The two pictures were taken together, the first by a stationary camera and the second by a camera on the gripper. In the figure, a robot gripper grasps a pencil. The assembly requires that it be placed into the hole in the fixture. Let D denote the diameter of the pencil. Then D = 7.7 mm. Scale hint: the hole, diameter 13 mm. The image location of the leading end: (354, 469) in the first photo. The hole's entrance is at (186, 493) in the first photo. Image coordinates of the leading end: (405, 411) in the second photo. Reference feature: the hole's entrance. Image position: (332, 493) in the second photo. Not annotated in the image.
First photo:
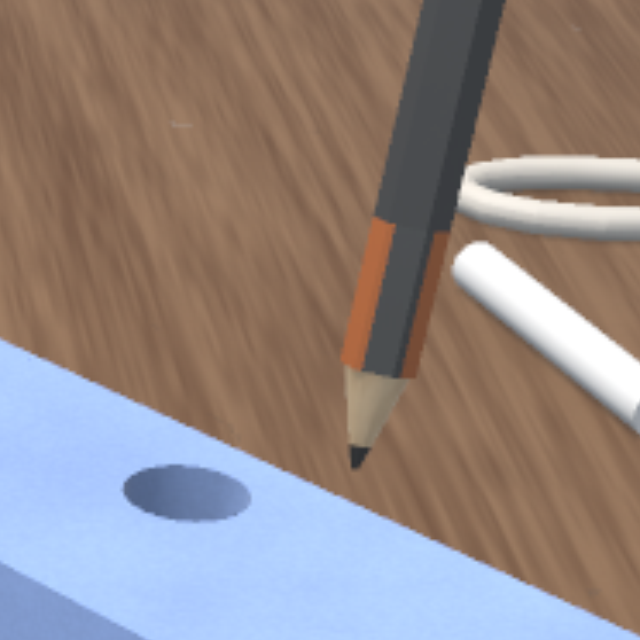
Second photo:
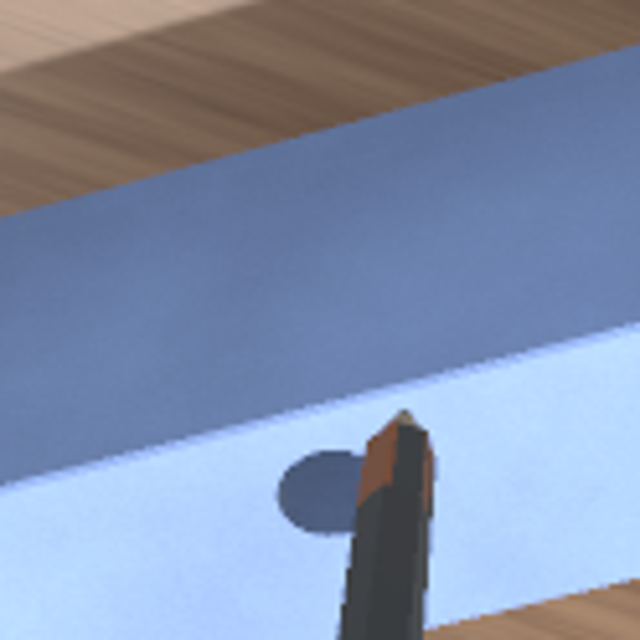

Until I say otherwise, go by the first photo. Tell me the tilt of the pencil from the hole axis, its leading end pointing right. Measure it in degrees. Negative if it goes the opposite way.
-6
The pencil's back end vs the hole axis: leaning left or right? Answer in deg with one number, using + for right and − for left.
6
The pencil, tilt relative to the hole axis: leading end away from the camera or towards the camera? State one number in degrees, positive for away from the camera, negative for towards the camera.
-14
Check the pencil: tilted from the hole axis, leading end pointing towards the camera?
Yes
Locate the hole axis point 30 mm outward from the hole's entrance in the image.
(215, 216)
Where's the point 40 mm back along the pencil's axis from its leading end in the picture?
(446, 74)
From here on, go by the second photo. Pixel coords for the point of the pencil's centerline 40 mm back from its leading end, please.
(385, 591)
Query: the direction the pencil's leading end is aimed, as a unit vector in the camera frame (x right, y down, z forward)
[0.11, -0.30, 0.95]
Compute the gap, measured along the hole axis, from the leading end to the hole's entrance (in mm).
3.6 mm
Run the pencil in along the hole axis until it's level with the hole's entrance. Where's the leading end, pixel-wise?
(402, 391)
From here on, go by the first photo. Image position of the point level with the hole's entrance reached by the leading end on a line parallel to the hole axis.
(350, 501)
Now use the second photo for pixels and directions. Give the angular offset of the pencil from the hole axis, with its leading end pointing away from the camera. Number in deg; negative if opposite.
14
